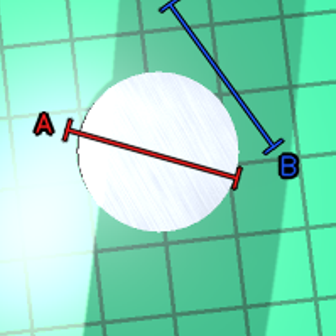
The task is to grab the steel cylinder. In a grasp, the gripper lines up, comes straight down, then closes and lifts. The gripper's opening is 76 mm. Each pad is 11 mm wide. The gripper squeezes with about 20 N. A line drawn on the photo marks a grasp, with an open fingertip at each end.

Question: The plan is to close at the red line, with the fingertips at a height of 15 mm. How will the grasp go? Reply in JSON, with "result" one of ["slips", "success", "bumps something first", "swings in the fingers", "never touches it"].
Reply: {"result": "success"}
